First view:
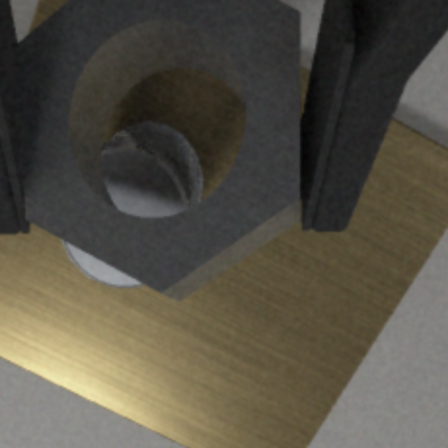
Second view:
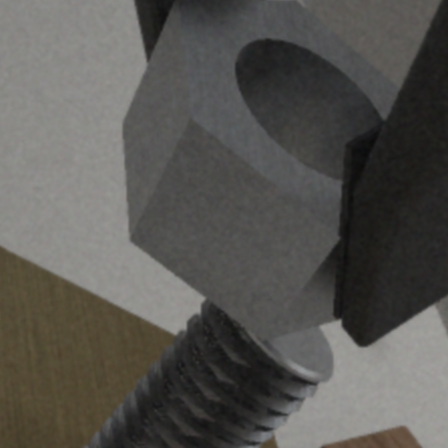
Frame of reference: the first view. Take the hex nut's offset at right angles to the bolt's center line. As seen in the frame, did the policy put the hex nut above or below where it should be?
Above

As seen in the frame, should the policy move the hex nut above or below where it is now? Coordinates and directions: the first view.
Below

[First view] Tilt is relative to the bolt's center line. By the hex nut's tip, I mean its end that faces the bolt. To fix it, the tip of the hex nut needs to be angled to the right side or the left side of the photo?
It needs to be angled to the left side.

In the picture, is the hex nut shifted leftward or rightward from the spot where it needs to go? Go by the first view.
It's shifted rightward.

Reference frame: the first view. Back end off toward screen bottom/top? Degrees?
Toward screen top, 17°
